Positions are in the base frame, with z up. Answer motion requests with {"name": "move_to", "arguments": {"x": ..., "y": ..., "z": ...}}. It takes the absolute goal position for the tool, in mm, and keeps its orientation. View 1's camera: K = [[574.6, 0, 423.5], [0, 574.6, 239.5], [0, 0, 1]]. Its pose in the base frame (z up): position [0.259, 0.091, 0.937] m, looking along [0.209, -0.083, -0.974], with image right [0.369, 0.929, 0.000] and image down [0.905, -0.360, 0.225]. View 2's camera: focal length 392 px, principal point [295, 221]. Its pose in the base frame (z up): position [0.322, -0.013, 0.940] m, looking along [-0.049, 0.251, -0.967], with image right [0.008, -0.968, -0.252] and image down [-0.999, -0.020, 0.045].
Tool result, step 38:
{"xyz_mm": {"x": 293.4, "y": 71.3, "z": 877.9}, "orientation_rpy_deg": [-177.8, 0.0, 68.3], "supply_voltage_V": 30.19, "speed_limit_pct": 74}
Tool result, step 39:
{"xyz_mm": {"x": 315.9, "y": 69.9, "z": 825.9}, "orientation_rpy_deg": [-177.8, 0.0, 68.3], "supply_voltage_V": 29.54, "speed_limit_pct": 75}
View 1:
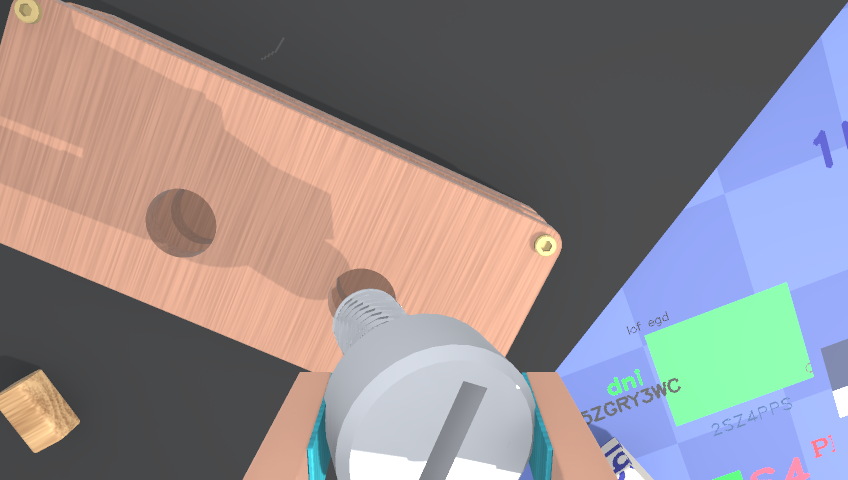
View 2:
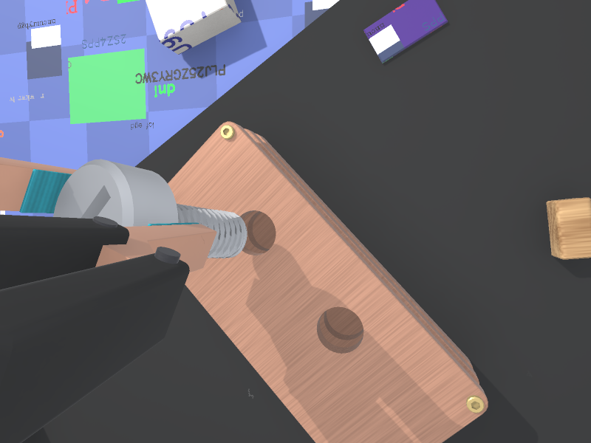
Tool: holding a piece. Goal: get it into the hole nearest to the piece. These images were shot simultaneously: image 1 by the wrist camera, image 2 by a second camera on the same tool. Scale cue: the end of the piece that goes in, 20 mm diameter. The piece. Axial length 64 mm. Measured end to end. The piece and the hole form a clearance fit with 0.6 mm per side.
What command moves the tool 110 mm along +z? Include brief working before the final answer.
Now at {"x": 315.9, "y": 69.9, "z": 825.9}
Move by {"x": 0.0, "y": 0.0, "z": 110.0}
x: 315.9 + 0.0 = 315.9
y: 69.9 + 0.0 = 69.9
z: 825.9 + 110.0 = 935.9
=> {"name": "move_to", "arguments": {"x": 315.9, "y": 69.9, "z": 935.9}}
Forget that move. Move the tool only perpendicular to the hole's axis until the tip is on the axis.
{"name": "move_to", "arguments": {"x": 315.5, "y": 66.2, "z": 825.9}}
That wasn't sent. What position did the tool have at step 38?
{"x": 293.4, "y": 71.3, "z": 877.9}
